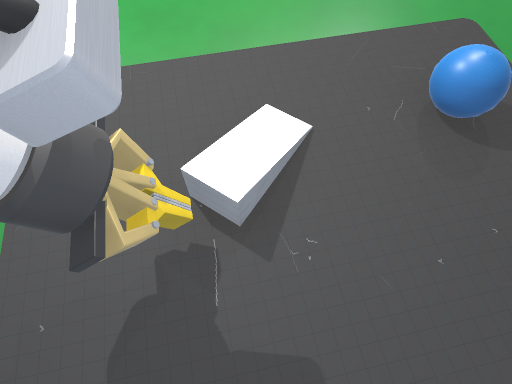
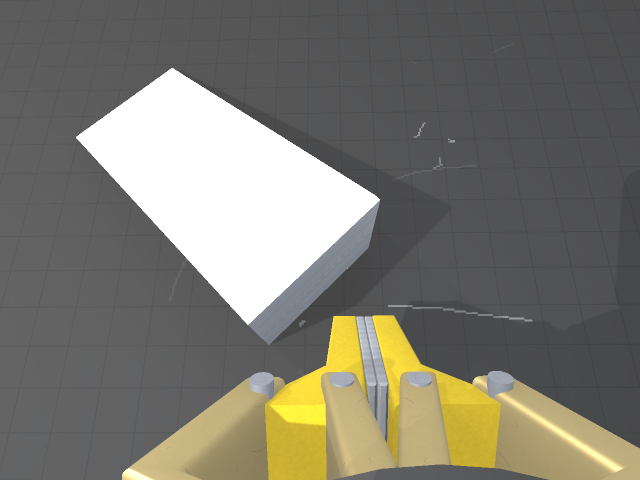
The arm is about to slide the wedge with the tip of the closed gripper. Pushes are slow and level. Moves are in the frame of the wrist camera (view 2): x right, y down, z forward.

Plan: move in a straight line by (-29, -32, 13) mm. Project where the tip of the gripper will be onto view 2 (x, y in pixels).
(264, 230)

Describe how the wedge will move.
It slides along with almost no turn.

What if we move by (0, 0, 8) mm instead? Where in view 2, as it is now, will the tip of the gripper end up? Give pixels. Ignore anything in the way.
(361, 340)

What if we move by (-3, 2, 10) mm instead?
(350, 344)
